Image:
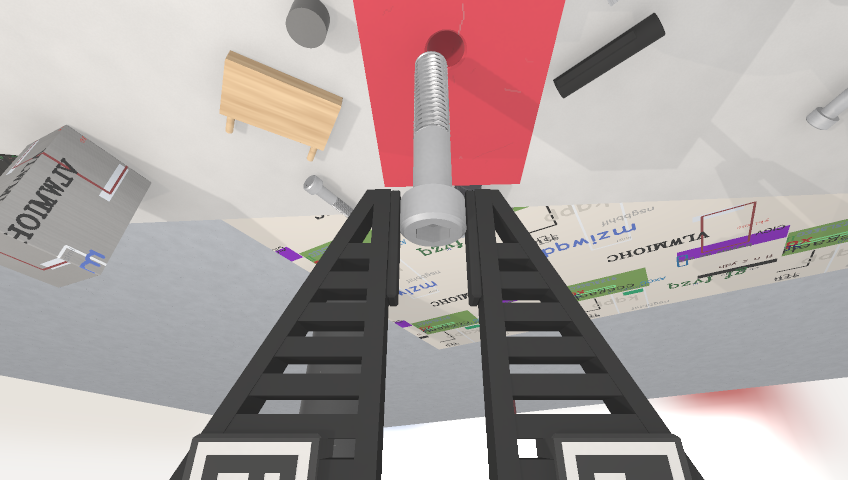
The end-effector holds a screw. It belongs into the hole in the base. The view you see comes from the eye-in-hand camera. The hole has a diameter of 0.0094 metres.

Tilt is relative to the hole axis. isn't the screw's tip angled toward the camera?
yes
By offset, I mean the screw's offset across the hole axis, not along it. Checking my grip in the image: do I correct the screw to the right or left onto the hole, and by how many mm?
Right, 4 mm
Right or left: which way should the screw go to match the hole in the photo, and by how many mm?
Right, 4 mm
